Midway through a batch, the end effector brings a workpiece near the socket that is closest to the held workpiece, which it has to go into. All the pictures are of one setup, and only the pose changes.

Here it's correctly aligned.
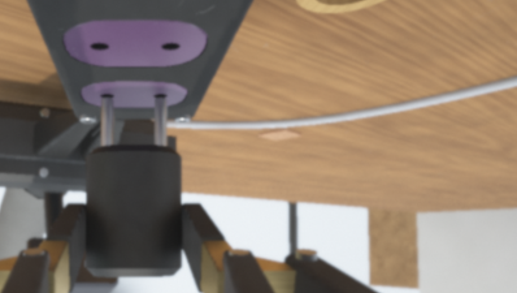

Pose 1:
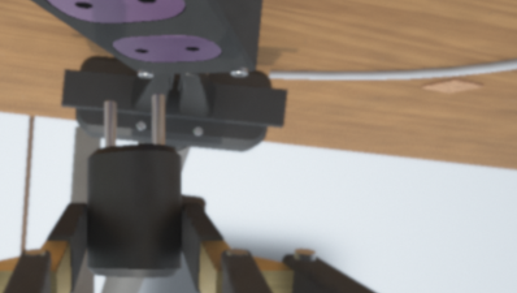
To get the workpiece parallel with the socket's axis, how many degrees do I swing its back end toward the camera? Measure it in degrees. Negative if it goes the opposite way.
-6.4
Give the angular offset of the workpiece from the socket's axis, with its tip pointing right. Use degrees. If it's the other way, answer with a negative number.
-4.8
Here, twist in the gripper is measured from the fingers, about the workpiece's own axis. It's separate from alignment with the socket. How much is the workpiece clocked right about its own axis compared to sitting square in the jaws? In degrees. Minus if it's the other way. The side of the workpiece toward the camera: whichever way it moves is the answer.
-26.0

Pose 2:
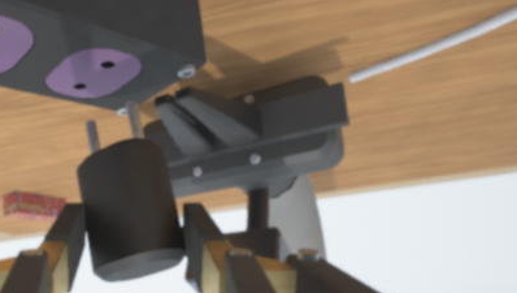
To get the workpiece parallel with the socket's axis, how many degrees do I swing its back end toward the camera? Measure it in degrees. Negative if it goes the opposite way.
-8.2
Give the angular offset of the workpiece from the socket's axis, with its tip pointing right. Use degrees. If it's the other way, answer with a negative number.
-5.4
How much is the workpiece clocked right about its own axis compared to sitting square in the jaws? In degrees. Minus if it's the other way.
-32.0
